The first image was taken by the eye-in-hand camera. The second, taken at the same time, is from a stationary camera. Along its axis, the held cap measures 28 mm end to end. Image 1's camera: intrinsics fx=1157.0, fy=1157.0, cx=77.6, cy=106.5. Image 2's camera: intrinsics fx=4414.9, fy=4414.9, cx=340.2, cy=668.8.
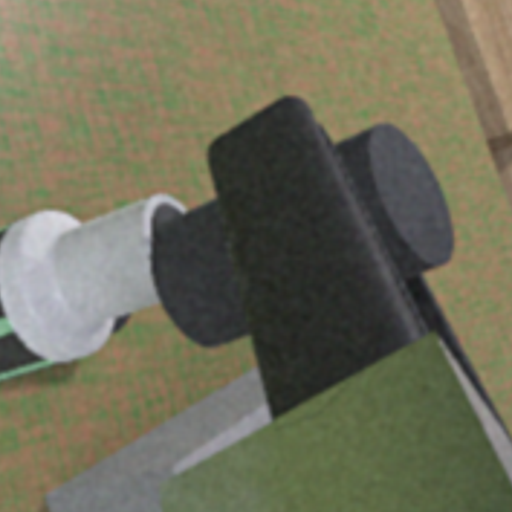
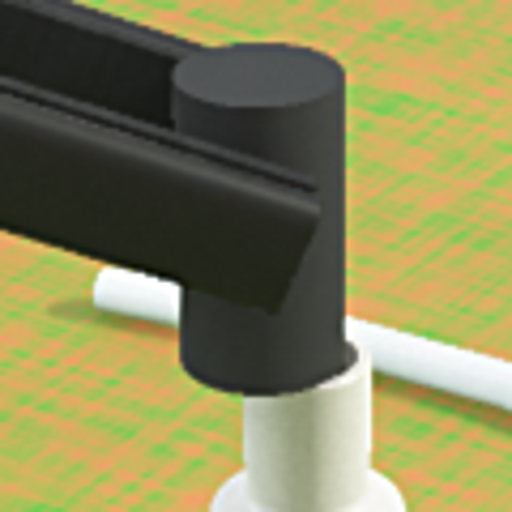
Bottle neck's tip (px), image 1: (176, 242)
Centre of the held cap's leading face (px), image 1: (192, 282)
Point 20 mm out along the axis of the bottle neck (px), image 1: (326, 188)
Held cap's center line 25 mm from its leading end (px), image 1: (382, 205)
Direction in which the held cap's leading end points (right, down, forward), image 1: [-0.72, 0.40, 0.57]
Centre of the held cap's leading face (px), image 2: (263, 361)
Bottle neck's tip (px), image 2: (306, 355)
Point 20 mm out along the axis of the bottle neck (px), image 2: (305, 164)
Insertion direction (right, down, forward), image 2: [0.00, 0.83, 0.55]
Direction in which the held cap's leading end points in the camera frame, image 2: [0.00, 0.87, 0.50]
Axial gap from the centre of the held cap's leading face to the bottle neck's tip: 1.5 mm
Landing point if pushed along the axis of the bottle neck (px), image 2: (263, 374)
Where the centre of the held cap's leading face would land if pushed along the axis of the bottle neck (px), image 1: (182, 286)
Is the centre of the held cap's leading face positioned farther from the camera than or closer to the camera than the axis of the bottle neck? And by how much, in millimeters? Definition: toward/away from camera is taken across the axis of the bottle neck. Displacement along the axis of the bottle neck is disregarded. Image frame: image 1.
Closer, 1.9 mm
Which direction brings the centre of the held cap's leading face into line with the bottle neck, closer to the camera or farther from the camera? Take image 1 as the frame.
Farther
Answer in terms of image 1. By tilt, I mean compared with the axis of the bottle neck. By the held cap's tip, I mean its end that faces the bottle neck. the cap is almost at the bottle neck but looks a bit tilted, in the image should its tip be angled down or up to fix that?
its tip should be angled up.
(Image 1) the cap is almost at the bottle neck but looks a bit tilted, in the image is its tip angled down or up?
its tip is angled down.
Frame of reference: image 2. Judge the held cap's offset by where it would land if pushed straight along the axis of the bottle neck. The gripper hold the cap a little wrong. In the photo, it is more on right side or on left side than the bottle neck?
Left side
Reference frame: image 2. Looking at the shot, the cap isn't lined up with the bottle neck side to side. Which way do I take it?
Right
